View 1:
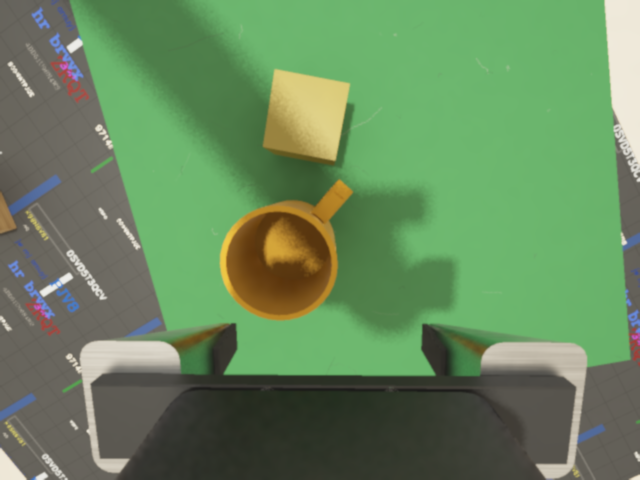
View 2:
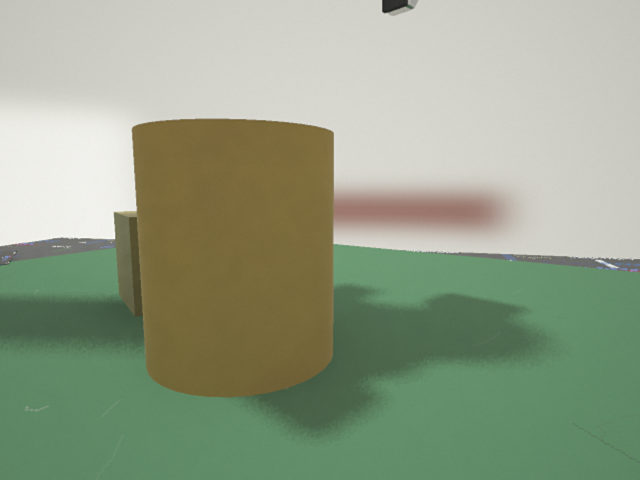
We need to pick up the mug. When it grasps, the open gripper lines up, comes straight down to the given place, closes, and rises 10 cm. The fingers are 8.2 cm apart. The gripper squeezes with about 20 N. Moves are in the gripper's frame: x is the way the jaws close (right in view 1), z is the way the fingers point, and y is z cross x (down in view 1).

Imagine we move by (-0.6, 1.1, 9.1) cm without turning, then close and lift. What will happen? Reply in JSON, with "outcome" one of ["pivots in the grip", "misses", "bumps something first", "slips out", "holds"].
{"outcome": "bumps something first"}

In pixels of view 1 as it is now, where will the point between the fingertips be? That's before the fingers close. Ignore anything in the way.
(319, 294)

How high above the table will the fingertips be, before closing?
5.4 cm

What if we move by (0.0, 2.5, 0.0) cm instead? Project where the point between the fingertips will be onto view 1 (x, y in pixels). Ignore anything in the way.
(328, 388)

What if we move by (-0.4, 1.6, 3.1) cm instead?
(321, 338)

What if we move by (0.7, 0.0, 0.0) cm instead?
(343, 336)

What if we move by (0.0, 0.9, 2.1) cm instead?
(328, 333)
